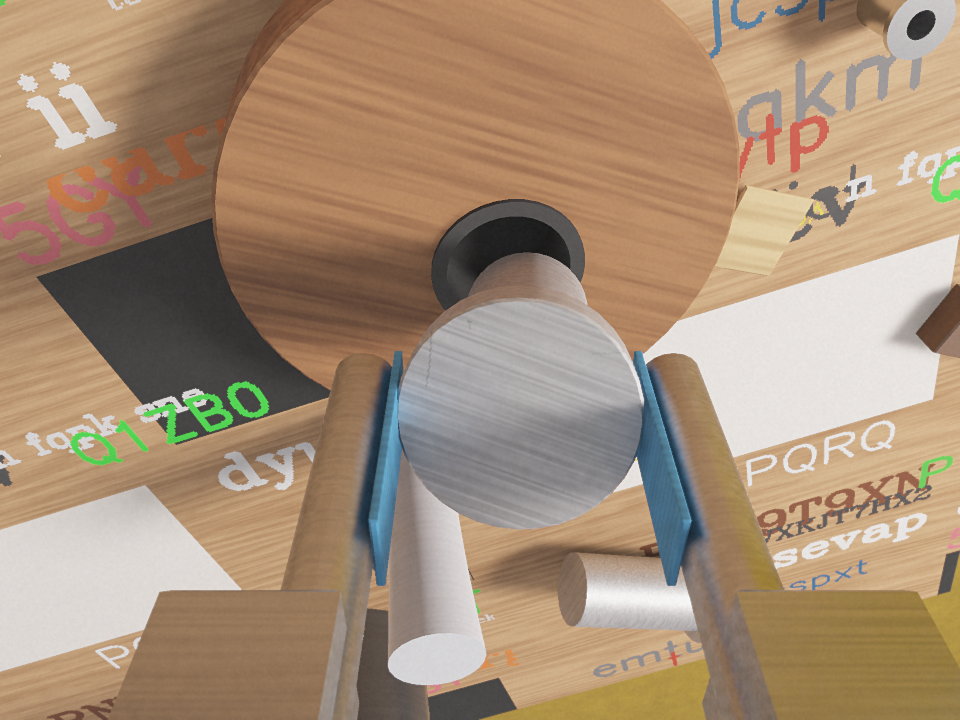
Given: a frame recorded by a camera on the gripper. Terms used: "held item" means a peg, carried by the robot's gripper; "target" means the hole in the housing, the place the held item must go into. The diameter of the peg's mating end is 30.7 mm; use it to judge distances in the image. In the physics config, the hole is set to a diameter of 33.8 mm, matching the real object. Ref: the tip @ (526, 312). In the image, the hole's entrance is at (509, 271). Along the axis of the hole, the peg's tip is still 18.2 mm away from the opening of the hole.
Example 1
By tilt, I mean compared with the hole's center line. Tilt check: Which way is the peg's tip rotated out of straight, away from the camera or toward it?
The tip is rotated 25.2° away from the camera.

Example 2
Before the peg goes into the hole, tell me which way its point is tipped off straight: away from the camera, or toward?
Away

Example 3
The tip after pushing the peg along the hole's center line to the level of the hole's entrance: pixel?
(514, 272)

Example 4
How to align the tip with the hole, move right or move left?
left

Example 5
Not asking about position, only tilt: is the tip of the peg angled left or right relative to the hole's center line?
right

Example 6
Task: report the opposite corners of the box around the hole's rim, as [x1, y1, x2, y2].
[447, 216, 570, 321]
